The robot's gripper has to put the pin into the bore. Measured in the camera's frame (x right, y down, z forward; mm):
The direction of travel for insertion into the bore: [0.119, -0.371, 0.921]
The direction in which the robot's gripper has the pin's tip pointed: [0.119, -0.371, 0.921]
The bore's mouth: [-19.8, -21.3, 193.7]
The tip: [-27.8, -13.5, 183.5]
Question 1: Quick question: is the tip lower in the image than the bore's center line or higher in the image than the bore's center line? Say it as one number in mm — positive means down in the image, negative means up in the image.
+3.4

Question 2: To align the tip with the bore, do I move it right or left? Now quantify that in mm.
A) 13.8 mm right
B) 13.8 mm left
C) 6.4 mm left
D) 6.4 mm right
D

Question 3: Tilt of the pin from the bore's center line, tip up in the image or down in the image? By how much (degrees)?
0°
